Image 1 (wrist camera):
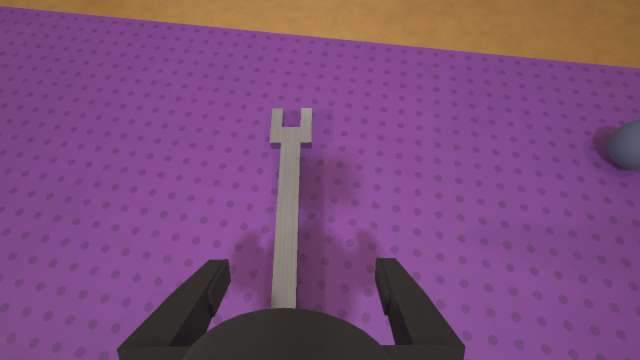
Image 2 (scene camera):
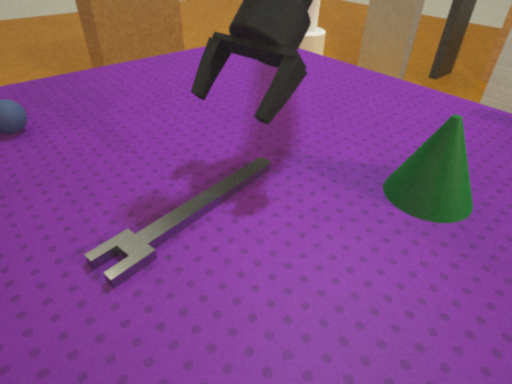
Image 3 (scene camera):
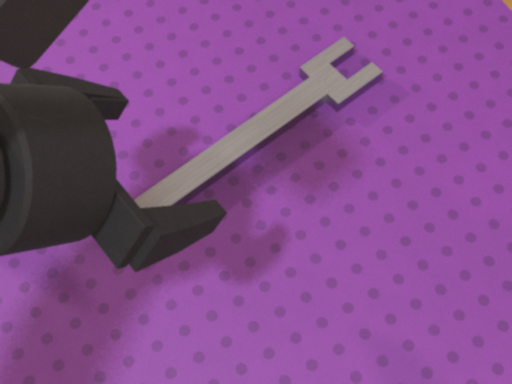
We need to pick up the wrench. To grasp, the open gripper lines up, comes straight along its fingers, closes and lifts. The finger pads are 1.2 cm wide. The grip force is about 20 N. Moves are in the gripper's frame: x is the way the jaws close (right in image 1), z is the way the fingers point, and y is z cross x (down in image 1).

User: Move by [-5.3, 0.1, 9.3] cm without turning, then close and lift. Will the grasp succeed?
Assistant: No.

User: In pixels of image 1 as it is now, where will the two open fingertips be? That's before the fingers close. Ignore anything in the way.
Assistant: [196, 201] and [285, 200]

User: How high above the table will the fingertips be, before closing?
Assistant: 0.8 cm

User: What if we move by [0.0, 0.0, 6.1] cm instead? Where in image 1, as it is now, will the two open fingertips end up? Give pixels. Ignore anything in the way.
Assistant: [256, 215] and [359, 214]

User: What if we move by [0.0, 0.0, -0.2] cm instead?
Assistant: [228, 272] and [375, 270]

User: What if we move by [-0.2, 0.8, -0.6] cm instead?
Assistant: [224, 291] and [372, 290]
